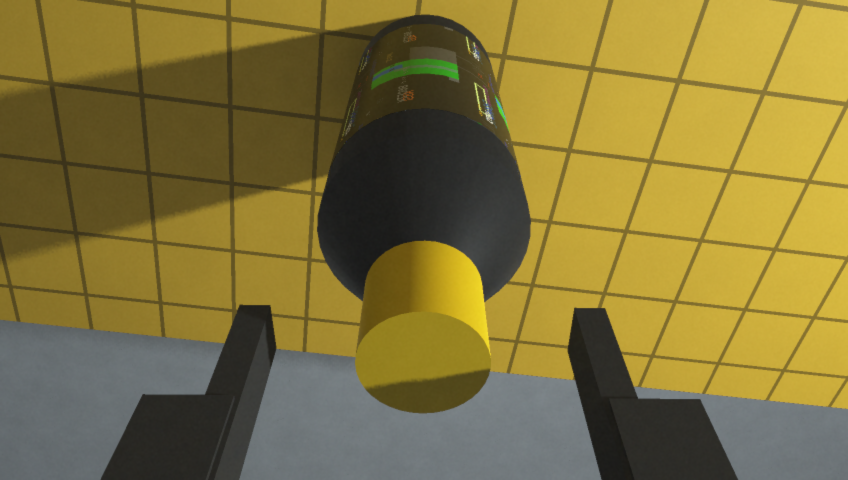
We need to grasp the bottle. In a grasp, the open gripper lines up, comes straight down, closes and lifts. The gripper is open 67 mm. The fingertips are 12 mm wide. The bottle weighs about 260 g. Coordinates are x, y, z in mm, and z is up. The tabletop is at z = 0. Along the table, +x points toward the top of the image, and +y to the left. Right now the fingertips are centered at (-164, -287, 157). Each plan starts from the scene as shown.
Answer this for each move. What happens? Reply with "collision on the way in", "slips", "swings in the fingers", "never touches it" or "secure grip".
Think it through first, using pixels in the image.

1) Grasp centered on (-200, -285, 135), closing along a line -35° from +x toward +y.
Open fingertips: (353, 438) and (489, 294)
Their height above the table: 135 mm
Way in: a finger hits the bottle at (480, 388).
Answer: collision on the way in

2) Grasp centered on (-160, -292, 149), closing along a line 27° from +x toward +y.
Open fingertips: (377, 174) and (503, 383)
Their height above the table: 149 mm
Way in: clear.
The fingers overlap it by 23 mm from their tips.
Width at the pads: 27 mm
Once gripped, the pads press on it head-on.
Weight: about 260 g
Center of mass: (424, 156), 6 mm horizontally from the middle of where it's gripped
The pads can hold that.
Answer: secure grip
